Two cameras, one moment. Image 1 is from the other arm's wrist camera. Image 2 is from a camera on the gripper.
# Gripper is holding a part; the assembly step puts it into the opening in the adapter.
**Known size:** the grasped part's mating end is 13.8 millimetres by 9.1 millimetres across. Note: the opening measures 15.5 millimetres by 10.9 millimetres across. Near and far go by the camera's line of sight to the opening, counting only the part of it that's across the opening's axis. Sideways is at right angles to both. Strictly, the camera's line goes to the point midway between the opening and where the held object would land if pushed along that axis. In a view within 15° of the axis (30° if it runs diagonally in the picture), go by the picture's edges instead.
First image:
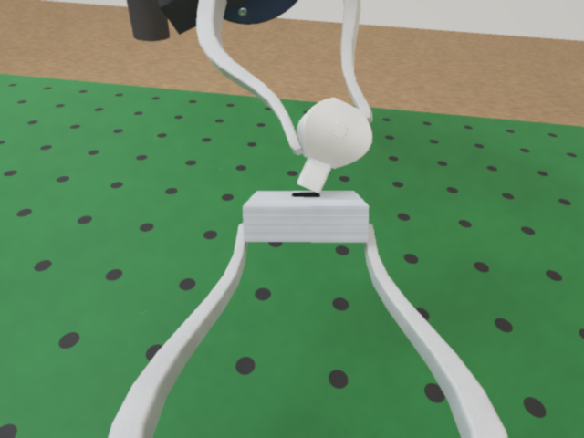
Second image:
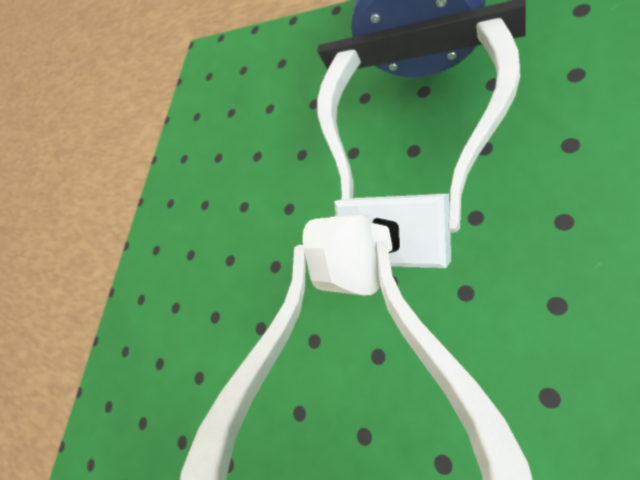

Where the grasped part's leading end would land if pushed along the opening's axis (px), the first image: [307, 194]
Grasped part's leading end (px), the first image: [307, 188]
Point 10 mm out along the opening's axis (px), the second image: [378, 240]
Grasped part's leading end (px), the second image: [382, 238]
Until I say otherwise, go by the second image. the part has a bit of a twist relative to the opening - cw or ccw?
ccw
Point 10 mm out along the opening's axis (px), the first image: [305, 170]
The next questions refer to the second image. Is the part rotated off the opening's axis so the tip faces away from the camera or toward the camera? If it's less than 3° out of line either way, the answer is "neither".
Toward
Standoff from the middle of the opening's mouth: 2.6 mm
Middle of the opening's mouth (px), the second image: [386, 236]
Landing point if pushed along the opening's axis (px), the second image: [384, 237]
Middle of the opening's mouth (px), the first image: [305, 194]
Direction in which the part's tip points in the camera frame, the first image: [-0.40, 0.91, 0.08]
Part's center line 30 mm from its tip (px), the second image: [330, 259]
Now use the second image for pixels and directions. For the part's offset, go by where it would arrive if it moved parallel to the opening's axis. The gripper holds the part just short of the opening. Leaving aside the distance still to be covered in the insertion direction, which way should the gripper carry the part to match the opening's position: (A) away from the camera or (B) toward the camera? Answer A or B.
B
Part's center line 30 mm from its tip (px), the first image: [337, 121]
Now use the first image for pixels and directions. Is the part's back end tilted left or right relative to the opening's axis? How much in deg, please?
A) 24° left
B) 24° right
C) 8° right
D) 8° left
B
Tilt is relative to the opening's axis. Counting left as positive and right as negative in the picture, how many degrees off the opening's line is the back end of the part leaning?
-24°
